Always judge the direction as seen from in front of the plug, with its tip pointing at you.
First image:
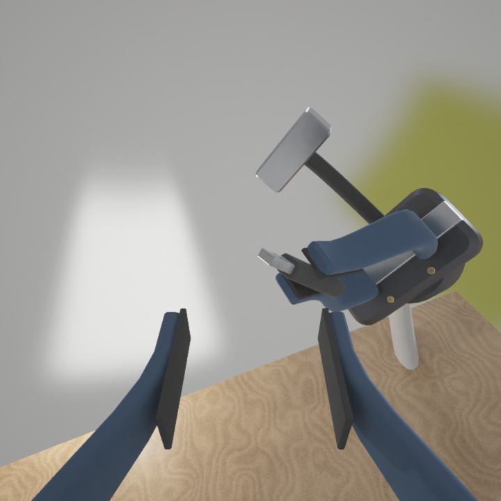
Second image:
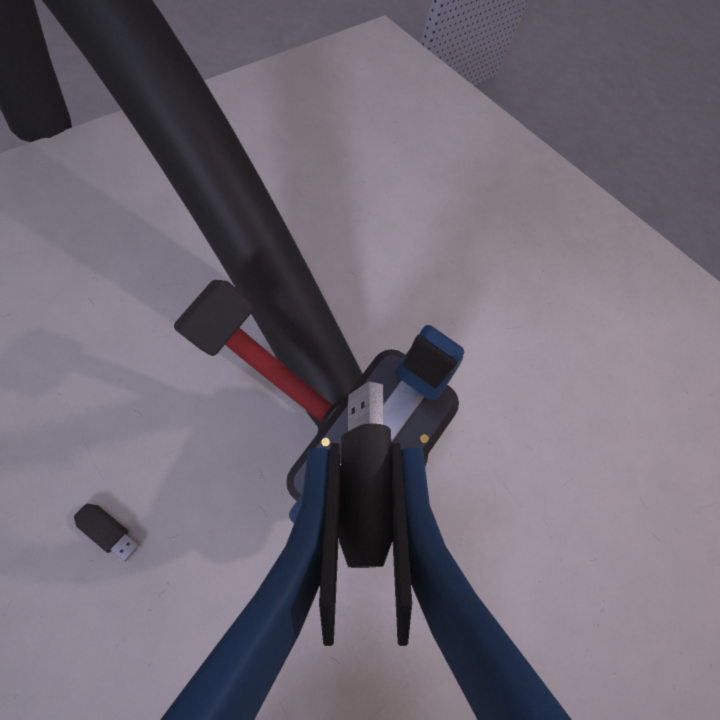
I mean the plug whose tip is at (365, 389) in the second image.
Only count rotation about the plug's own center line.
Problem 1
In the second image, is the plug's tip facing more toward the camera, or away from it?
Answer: Away
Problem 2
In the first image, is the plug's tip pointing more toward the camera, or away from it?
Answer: Toward
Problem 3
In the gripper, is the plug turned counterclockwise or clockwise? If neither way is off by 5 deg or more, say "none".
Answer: Counterclockwise
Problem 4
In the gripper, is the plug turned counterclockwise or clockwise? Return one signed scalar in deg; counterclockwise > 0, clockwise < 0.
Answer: 29
